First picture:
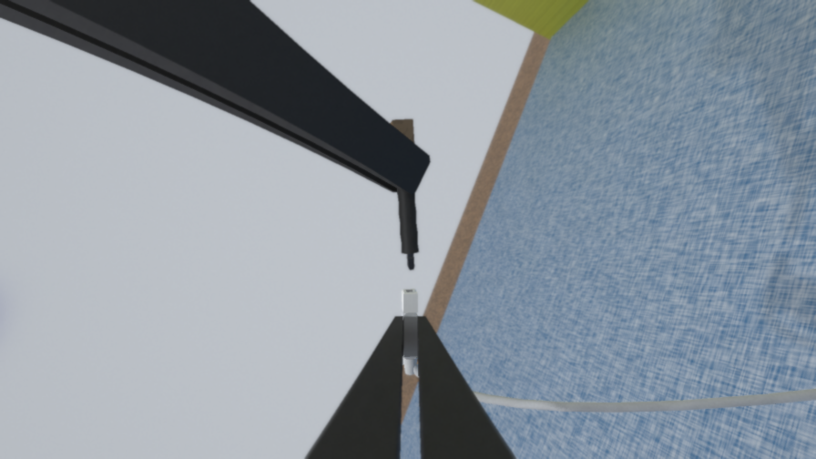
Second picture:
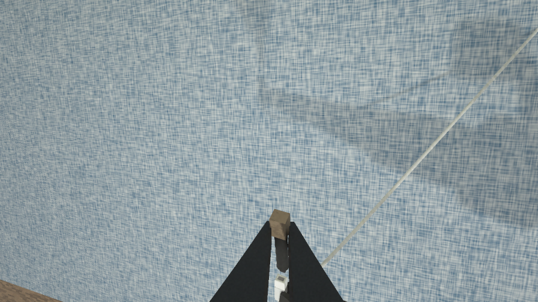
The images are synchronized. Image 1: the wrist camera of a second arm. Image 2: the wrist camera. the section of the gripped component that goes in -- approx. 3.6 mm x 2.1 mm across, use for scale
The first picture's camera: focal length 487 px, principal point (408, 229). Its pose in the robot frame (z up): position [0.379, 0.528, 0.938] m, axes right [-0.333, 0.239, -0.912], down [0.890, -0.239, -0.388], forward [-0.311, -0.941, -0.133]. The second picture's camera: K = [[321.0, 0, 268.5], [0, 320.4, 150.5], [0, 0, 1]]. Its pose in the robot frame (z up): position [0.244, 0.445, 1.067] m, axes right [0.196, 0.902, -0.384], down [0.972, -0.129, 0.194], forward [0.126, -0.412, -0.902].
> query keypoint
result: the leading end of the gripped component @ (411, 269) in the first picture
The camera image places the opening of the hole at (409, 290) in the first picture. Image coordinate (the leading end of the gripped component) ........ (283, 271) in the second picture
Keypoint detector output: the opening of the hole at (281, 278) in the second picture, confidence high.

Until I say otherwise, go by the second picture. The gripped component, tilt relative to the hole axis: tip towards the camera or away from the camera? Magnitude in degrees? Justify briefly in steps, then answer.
Tip at (283, 271)
50 mm back along its center line: (279, 217)
If it were straight, that would be at (283, 214)
The difference has a component of 3.3 px towards the camera
At about 1.59 px/mm, that's 3.3 / 1.59 = 2.1 mm
Its tail end leans asin(2.1 / 50) = 2° that way, so its tip points away from the camera
=> Away, 2 degrees
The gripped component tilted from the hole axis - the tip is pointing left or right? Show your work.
Tip at (283, 271)
50 mm back along its center line: (279, 217)
If it were straight, that would be at (283, 214)
The difference has a component of 4.1 px left
At about 2.06 px/mm, that's 4.1 / 2.06 = 2.0 mm
Its tail end leans asin(2.0 / 50) = 2° that way, so its tip points right
=> Right
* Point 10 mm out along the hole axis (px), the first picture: (409, 262)
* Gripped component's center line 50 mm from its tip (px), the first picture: (401, 123)
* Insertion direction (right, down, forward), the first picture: [0.01, 0.99, 0.11]
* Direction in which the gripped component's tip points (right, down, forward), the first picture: [0.07, 0.99, 0.09]
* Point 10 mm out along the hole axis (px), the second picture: (281, 269)
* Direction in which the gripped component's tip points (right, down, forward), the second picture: [0.06, 0.76, 0.64]
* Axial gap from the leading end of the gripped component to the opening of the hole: 7.7 mm
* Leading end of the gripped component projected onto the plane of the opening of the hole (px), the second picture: (283, 278)
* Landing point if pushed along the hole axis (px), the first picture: (411, 291)
